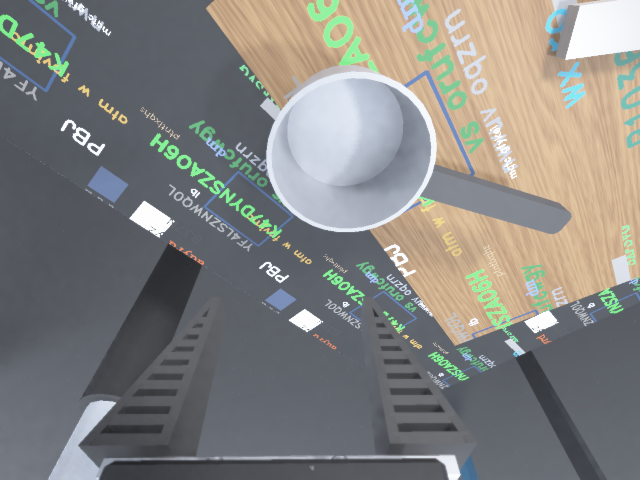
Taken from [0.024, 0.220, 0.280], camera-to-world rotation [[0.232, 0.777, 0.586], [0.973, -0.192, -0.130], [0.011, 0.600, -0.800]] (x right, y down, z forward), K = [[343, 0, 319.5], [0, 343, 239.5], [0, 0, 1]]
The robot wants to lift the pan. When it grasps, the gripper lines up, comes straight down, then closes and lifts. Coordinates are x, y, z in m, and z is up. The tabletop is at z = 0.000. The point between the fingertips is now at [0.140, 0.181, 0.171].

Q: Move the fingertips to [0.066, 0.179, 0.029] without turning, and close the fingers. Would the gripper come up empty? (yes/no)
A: yes
